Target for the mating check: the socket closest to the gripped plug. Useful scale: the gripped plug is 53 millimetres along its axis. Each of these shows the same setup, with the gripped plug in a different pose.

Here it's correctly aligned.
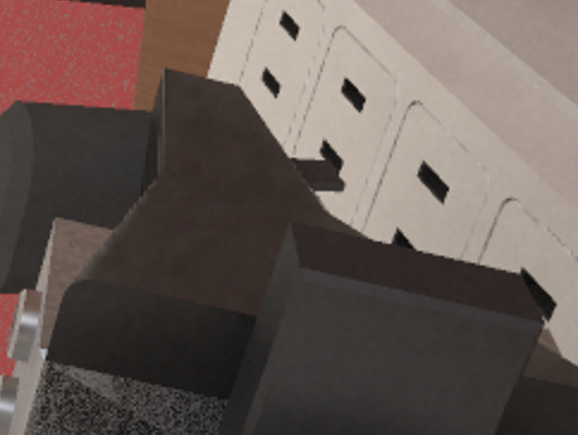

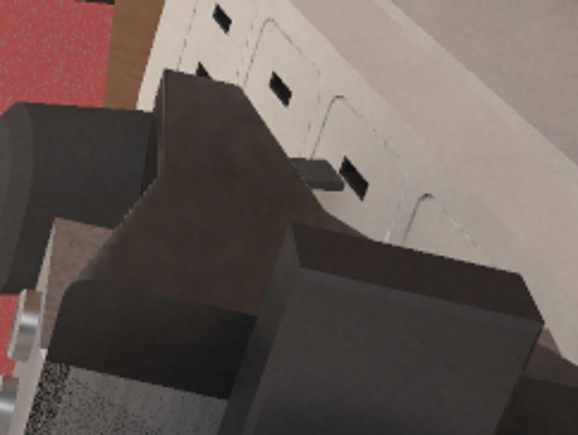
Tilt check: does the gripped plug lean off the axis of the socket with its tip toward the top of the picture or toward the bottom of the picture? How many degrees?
0 degrees

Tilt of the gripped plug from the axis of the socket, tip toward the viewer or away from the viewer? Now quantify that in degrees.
0 degrees

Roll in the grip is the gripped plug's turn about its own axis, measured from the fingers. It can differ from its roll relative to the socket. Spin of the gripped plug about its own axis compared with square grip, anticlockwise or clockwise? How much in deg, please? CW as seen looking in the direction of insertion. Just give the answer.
0 degrees

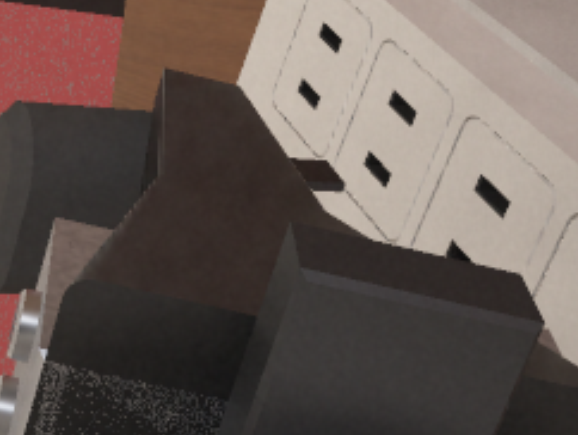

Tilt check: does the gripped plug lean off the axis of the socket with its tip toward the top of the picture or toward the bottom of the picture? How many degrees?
Up, 1 degree

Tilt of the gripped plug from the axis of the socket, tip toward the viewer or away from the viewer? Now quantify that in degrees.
Toward, 3 degrees

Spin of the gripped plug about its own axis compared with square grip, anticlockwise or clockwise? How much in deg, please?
0 degrees

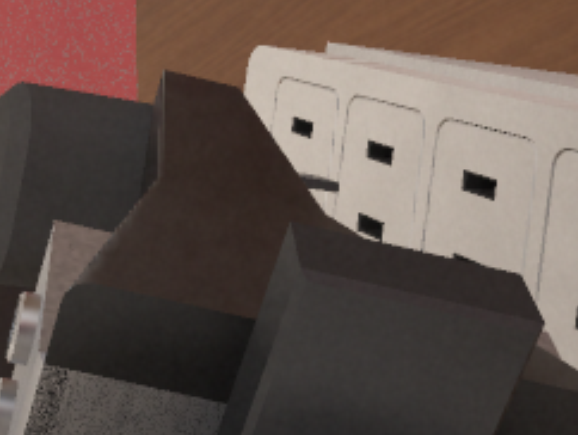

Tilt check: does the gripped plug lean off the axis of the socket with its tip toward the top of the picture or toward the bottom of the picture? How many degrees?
Down, 4 degrees

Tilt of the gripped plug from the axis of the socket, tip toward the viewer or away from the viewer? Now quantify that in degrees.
Toward, 1 degree

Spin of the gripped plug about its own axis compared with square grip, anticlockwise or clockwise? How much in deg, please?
Anticlockwise, 24 degrees

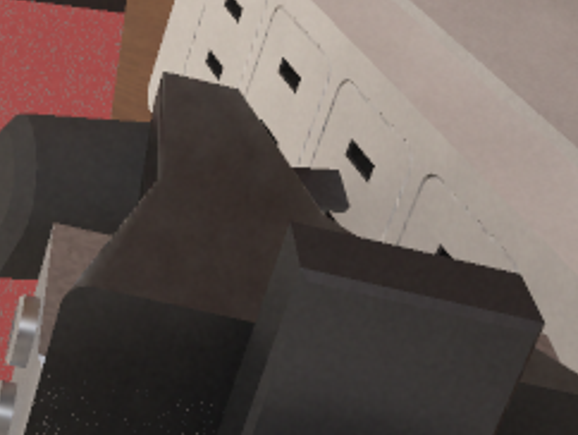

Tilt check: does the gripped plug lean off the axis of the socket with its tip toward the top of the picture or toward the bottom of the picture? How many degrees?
Up, 1 degree

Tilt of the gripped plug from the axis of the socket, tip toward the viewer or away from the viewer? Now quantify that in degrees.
0 degrees

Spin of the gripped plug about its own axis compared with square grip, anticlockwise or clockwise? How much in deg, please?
Clockwise, 27 degrees
